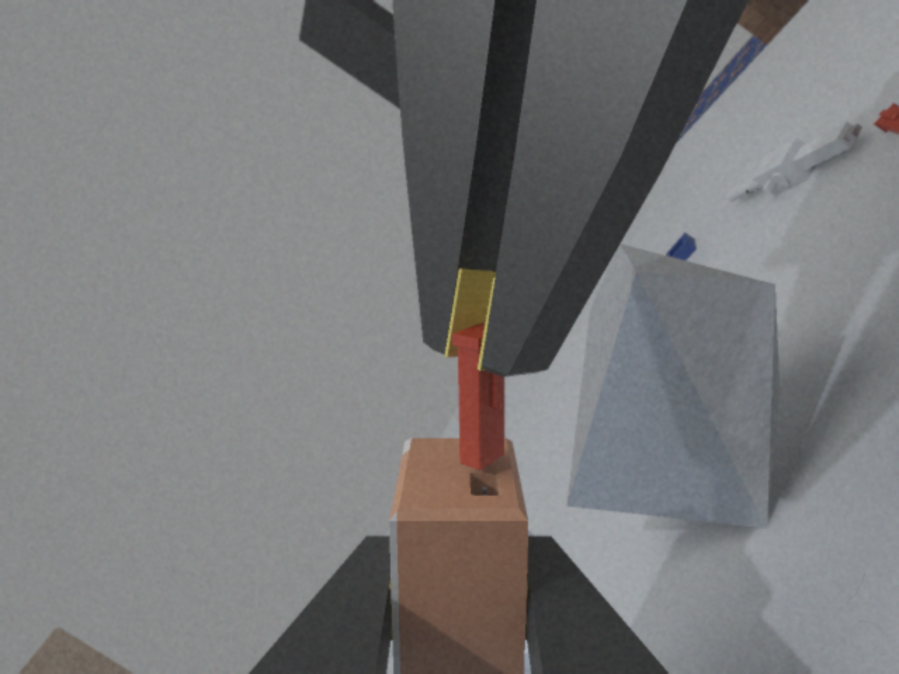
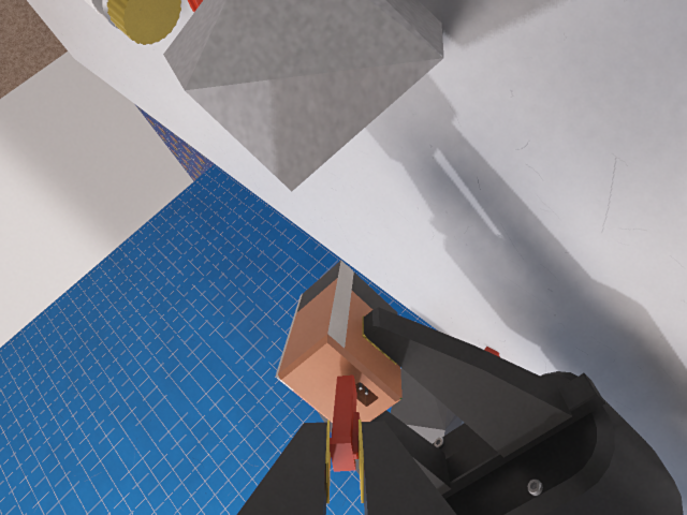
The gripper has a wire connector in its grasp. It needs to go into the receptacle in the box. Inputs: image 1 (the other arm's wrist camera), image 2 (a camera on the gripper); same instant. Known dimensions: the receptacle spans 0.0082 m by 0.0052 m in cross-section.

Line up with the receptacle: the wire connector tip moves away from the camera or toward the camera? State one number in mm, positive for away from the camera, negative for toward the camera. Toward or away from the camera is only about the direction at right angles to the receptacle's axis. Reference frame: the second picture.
4.1
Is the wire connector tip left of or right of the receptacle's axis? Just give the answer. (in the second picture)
Left
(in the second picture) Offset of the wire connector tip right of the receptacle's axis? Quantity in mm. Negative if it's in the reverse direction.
-4.9
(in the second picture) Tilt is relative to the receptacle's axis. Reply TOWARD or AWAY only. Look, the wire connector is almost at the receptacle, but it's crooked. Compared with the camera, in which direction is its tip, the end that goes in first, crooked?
TOWARD
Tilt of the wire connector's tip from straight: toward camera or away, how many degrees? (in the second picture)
Toward, 2°
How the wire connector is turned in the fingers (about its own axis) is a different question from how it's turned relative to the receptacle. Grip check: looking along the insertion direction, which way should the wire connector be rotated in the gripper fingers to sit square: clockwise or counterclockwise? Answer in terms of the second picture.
Clockwise
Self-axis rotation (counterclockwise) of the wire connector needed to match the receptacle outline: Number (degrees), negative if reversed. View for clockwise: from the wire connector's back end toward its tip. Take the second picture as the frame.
38
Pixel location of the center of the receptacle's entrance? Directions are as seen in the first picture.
(484, 483)
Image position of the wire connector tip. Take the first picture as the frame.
(482, 459)
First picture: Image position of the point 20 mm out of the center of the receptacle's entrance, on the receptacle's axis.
(485, 375)
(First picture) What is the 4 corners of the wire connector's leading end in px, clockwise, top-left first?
(458, 464), (483, 447), (505, 454), (480, 472)
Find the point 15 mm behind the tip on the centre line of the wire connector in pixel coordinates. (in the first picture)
(481, 383)
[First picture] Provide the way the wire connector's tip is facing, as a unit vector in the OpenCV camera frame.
[0.02, 0.96, 0.27]
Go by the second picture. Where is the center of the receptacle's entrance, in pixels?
(363, 394)
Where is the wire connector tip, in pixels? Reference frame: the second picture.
(347, 385)
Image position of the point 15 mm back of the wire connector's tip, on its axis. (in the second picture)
(344, 425)
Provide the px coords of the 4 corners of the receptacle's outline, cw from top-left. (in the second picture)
(347, 390), (359, 381), (379, 398), (366, 407)
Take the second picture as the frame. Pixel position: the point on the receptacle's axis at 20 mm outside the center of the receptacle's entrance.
(360, 447)
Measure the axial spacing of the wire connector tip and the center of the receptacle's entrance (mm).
1.6 mm
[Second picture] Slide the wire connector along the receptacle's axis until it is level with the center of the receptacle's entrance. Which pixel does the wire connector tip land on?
(347, 381)
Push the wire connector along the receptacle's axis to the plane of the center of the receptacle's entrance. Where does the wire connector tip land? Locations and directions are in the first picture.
(482, 467)
